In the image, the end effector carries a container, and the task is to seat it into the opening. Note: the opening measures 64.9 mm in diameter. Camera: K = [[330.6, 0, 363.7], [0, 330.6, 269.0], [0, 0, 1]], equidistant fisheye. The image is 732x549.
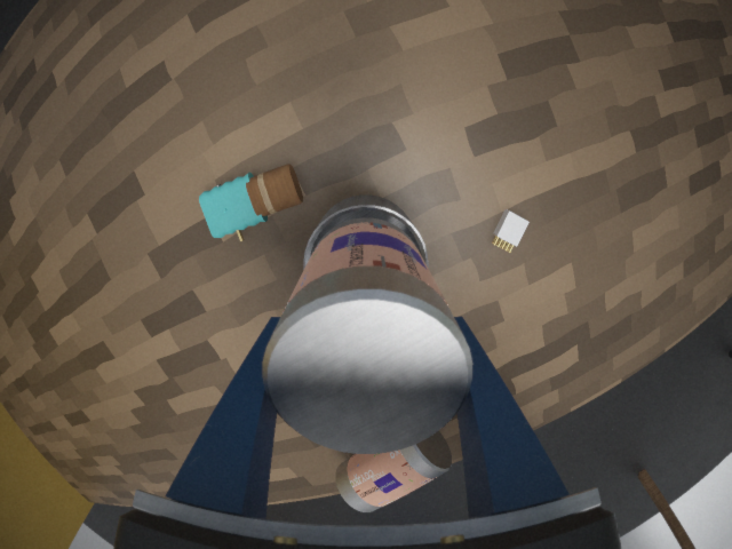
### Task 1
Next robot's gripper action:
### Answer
It's lined up and straight, so slide it straight in.
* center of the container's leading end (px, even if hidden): [366, 272]
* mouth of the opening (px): [365, 267]
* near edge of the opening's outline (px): [365, 210]
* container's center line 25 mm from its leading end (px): [366, 290]
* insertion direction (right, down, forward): [0.00, -0.33, 0.94]
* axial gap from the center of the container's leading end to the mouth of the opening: 7.9 mm
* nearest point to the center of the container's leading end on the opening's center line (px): [366, 272]
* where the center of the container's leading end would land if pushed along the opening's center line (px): [365, 267]
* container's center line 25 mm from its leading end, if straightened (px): [366, 290]
